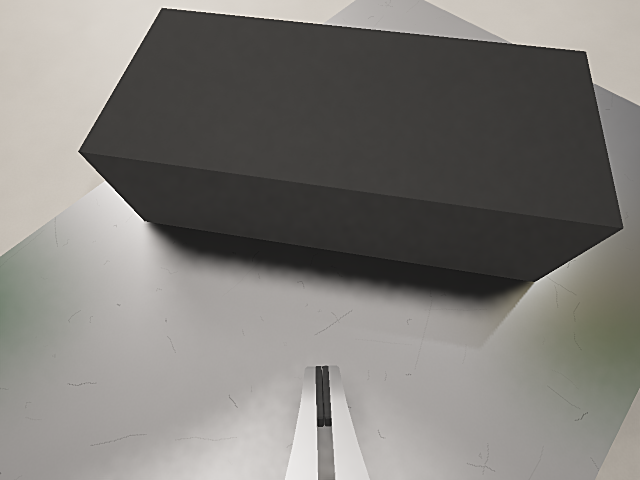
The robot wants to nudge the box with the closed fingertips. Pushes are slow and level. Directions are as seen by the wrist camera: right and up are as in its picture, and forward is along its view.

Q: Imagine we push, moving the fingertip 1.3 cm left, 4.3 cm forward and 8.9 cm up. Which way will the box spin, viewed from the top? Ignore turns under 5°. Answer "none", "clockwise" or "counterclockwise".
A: clockwise
